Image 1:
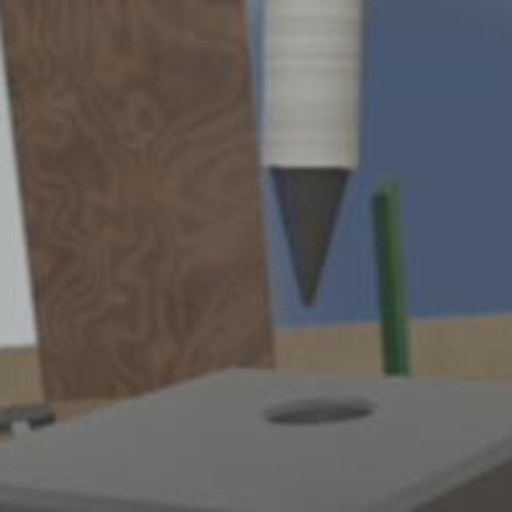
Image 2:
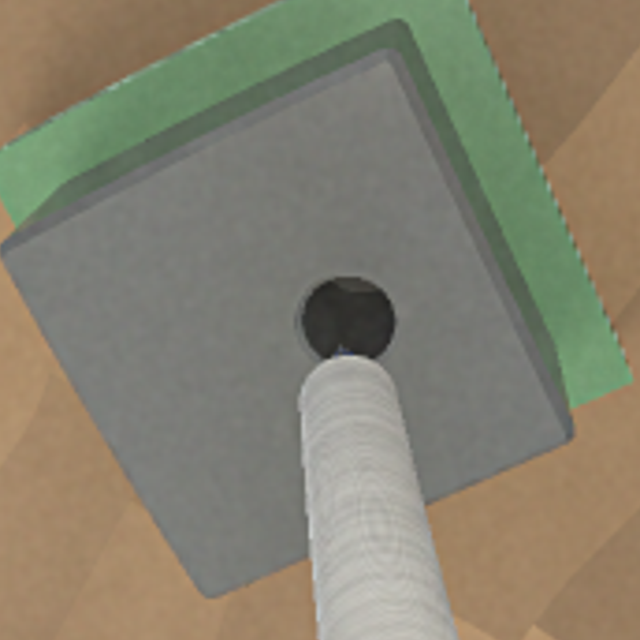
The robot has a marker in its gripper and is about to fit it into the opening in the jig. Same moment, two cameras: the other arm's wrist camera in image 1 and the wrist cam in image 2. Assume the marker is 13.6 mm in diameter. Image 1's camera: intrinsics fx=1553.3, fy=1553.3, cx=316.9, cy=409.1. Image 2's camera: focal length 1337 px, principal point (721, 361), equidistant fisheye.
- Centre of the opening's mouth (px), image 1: (320, 410)
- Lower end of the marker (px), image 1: (307, 306)
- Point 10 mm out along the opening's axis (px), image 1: (314, 343)
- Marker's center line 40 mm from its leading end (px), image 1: (312, 20)
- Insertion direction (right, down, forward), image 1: [0.08, 0.97, 0.21]
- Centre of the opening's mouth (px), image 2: (348, 323)
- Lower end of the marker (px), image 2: (341, 350)
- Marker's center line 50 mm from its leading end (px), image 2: (364, 501)
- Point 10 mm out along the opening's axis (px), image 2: (344, 345)
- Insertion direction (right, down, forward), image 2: [-0.20, -0.36, 0.91]
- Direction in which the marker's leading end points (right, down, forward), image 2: [-0.31, -0.36, 0.88]
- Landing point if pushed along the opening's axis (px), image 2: (347, 317)
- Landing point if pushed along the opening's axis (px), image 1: (315, 409)

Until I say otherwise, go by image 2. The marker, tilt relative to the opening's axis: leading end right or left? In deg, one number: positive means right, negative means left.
-7

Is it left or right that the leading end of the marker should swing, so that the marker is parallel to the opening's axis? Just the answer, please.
Right

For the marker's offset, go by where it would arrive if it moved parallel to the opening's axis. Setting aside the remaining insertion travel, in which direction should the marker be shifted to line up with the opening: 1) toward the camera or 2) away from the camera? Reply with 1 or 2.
2

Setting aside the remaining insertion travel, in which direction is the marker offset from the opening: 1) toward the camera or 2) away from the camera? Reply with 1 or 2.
1
